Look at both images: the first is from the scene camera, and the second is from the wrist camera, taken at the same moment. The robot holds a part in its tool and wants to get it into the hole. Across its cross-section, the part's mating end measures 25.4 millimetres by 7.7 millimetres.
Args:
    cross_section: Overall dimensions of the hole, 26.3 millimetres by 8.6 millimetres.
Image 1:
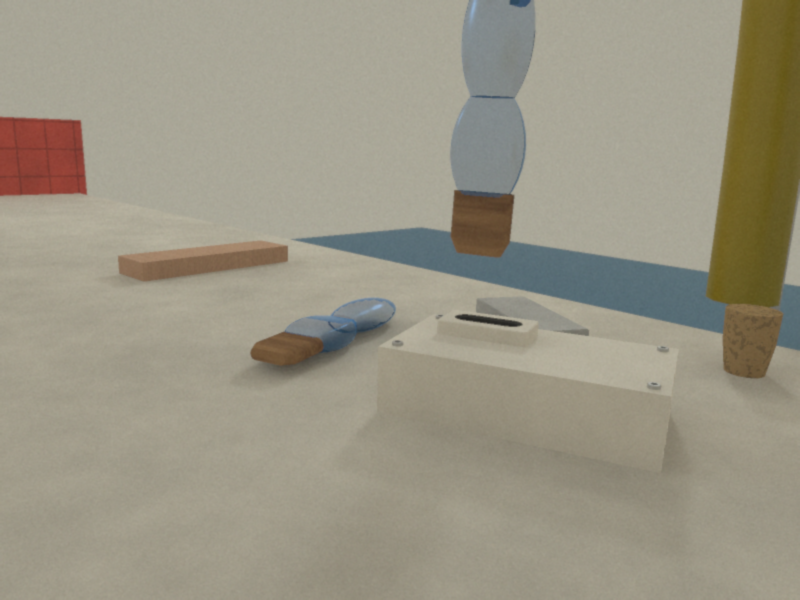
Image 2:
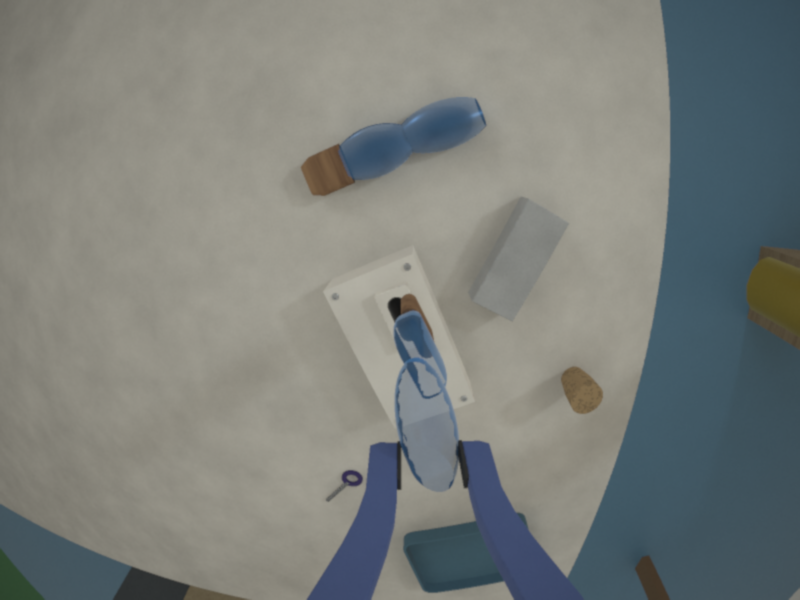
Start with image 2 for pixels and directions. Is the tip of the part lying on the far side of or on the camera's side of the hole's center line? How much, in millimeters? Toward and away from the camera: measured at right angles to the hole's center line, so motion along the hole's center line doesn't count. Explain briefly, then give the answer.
Image 2: tip at (416, 312), hole at (403, 319)
Image 1: tip at (478, 254), hole at (488, 320)
Let g be the gap along the axis, d the offset away from image 2's camera, and s the offset to the right in image 2
s ≈ 6.8 mm
In image 2 it looks -4.0 mm out along the axis: 0.37 g + 0.93 d - 0.04 s = -4.0
In image 1 it looks 27.4 mm out along the axis: 0.97 g - 0.17 d + 0.19 s = 27.4
Solving: g = 24.5 mm, d = -13.8 mm
Answer: 13.8 mm to the camera's side

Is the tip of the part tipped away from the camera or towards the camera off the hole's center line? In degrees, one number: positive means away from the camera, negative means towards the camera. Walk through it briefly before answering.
If it were straight, the part would be seen about 20° from end-on
It's seen about 21° from end-on
Its back end leans 21 - 20 = 1° away from the camera, so its tip points towards the camera
Answer: -1

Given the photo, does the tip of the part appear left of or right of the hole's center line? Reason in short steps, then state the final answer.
Tip at (416, 312), hole at (403, 319)
Gap along the axis ≈ 24.6 mm
Pushed straight in, it lands at (416, 296)
Its miss has a component of 12.2 px right
Scale that way ≈ 1.8 px/mm
Offset = 12.2 / 1.8 = 6.8 mm
Answer: Right

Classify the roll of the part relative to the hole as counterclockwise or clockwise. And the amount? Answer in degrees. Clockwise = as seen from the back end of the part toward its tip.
2° counterclockwise

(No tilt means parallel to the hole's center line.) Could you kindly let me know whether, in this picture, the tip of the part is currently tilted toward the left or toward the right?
The tip is tilted toward the left.

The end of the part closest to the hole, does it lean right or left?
It leans left.

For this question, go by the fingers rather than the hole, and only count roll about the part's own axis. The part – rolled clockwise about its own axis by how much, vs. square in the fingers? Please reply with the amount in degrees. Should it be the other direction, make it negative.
-26
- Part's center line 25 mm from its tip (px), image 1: (483, 194)
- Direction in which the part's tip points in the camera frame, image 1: [-0.06, 0.97, 0.22]
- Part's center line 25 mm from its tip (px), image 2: (418, 333)
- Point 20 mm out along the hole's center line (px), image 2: (402, 333)
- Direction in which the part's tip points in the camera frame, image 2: [0.00, -0.33, 0.94]
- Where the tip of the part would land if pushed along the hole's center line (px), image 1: (475, 310)
